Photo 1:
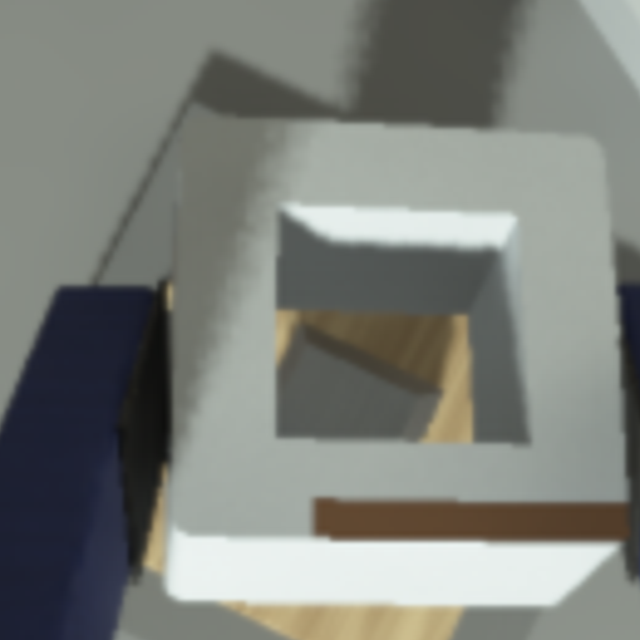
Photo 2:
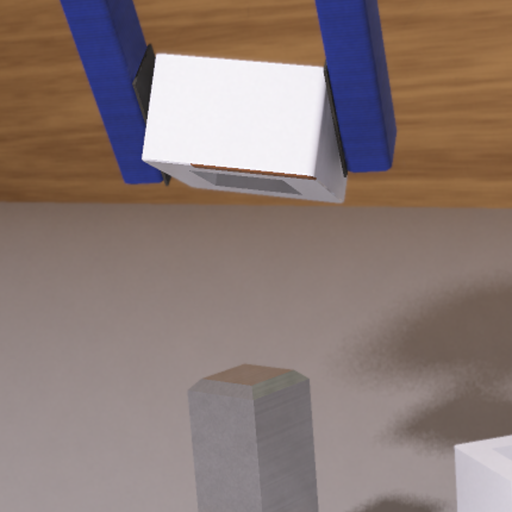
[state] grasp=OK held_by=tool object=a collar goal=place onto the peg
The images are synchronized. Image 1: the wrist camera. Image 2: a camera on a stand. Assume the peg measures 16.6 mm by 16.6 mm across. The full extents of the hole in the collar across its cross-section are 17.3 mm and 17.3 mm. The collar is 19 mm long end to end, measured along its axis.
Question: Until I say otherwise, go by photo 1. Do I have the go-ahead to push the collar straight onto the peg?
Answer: Not yet. Swing the collar's upper end 8° left and 15° down in the image, pivoting on its bottom. Turn it 26° clockwise, as seen from its upper end. Shift the collar 3.3 mm left and 1.6 mm up in the image. Then guide it straight on.
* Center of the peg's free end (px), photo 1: [336, 425]
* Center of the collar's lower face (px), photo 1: [364, 412]
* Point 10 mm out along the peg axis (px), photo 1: [333, 418]
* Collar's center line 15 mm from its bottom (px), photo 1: [393, 342]
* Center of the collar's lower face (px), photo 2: [247, 183]
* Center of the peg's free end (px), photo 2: [247, 374]
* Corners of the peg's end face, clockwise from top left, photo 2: [201, 378], [244, 363], [294, 369], [251, 385]
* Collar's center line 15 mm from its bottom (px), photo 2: [258, 102]
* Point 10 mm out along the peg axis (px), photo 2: [243, 323]
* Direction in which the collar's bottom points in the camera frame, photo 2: [-0.13, 0.99, -0.02]
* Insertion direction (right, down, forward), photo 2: [0.07, 0.98, 0.19]
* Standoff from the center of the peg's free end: 36.5 mm
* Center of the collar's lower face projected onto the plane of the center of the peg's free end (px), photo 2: [262, 376]
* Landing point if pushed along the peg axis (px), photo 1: [369, 441]
